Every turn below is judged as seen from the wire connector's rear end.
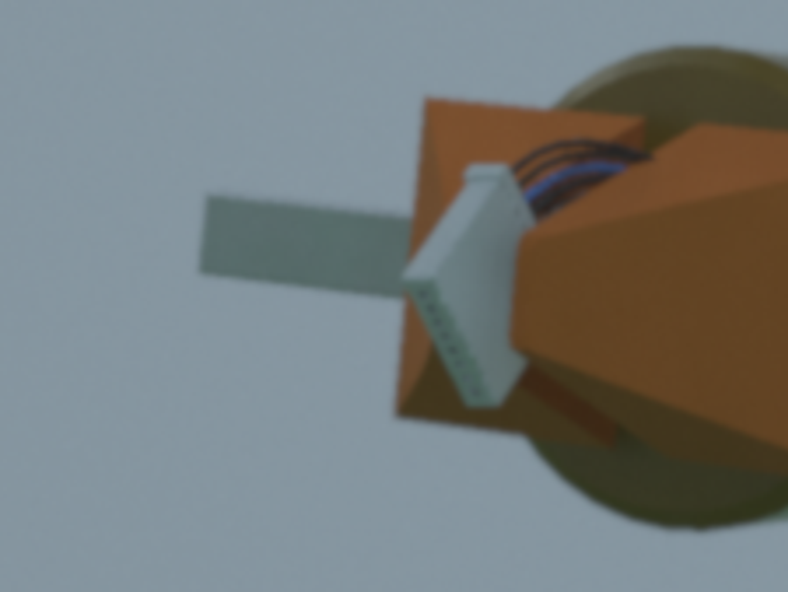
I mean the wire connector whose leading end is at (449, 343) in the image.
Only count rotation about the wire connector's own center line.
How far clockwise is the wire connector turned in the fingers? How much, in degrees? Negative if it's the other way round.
+9
